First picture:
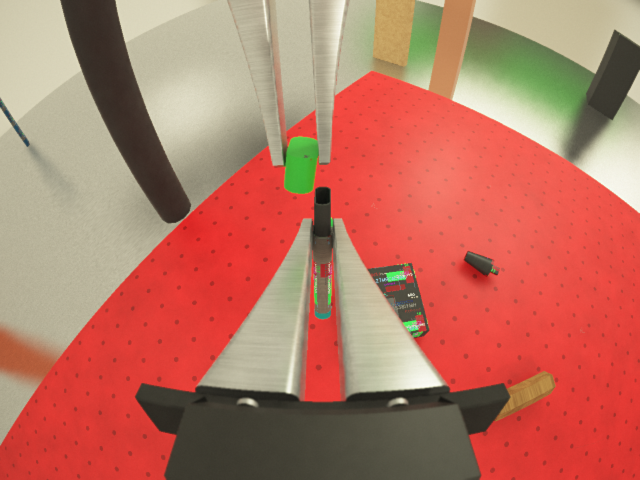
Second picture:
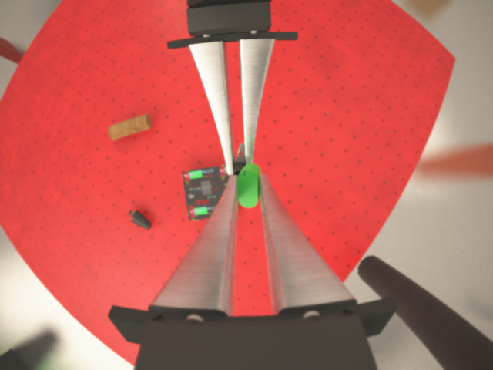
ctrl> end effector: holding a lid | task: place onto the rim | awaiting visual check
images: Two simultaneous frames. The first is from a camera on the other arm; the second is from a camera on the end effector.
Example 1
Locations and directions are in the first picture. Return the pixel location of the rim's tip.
[322, 195]
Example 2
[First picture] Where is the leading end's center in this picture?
[299, 180]
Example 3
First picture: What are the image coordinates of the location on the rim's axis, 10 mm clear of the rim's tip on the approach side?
[322, 178]
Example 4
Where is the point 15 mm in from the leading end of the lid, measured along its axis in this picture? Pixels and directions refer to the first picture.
[303, 152]
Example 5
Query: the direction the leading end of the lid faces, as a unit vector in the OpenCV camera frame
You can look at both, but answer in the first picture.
[-0.14, 0.78, 0.61]
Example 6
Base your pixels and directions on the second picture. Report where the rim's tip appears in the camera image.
[239, 182]
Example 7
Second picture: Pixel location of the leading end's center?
[252, 181]
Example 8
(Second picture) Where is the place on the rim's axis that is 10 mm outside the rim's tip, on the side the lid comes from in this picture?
[238, 187]
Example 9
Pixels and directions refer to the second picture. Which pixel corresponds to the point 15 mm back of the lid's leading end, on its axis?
[248, 188]
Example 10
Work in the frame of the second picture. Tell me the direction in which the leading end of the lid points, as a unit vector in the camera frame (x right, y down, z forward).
[0.18, -0.35, 0.92]
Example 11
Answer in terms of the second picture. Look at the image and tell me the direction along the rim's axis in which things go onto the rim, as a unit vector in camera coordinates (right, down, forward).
[0.04, -0.40, 0.91]
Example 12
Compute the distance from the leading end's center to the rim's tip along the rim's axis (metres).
0.0115 m
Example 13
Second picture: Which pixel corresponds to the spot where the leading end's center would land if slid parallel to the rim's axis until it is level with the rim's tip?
[252, 175]
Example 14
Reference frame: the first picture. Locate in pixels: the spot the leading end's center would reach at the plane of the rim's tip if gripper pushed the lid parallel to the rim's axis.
[300, 200]
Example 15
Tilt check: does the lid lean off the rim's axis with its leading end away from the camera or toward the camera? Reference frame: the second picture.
Away
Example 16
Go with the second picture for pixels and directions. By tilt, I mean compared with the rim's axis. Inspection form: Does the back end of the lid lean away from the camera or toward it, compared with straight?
The back end leans 2° toward the camera.
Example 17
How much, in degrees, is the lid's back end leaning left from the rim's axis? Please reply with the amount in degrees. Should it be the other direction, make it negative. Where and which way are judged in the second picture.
8
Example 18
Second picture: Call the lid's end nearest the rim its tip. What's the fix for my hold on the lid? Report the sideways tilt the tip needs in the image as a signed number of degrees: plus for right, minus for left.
-8°
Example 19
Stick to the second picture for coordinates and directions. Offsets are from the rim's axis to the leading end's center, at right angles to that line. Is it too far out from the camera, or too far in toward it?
Too far in toward the camera, 7.5 mm.
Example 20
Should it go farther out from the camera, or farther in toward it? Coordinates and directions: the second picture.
Farther out from the camera, 7.5 mm.
